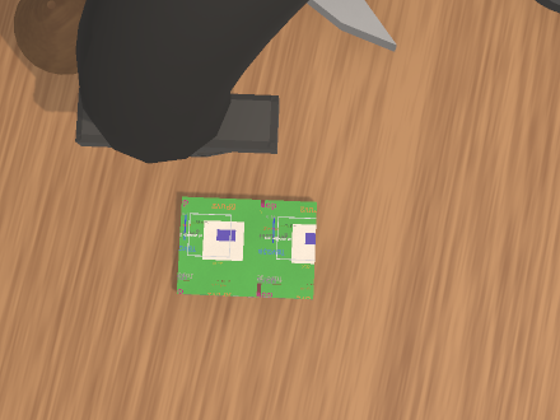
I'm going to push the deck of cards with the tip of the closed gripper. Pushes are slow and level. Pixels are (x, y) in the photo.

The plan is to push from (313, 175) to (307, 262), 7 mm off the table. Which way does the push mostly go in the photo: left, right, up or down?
down

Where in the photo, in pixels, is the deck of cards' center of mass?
(247, 248)

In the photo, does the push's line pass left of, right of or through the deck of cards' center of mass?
Right of it

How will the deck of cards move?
It slides, and turns clockwise by about 35° (seen from above).
